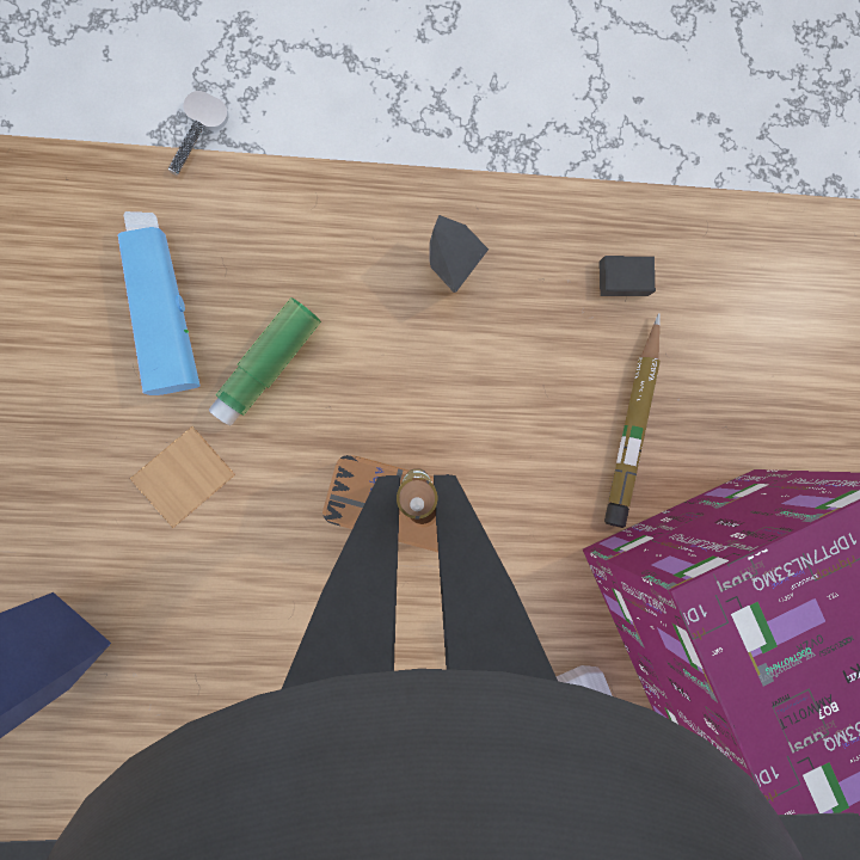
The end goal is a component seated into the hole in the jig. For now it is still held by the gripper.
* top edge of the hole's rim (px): (422, 494)
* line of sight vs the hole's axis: 5.6°
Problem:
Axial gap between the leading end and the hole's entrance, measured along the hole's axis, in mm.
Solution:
Unclear when looking along the axis: probably 0 to 7 mm. A side view would help.
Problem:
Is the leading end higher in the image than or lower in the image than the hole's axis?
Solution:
higher
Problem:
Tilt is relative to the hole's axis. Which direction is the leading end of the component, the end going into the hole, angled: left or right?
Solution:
right
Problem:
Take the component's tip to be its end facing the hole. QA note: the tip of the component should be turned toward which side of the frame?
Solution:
Left
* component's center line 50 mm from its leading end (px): (416, 490)
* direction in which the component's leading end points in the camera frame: [-0.02, 0.04, 1.00]
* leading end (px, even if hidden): (416, 481)
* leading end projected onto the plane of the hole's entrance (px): (416, 481)
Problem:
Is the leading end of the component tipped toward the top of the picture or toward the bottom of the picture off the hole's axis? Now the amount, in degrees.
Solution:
up, 0.6°
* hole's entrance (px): (422, 509)
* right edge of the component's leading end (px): (427, 481)
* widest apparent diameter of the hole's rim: 30 px
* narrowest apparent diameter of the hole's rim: 30 px
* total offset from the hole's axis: 10.4 mm
